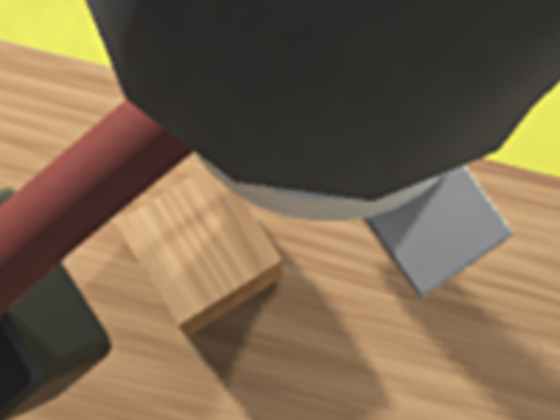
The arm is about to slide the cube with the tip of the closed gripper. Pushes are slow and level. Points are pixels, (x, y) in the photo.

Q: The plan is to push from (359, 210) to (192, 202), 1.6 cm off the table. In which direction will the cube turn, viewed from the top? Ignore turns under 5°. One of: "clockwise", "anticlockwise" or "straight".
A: anticlockwise
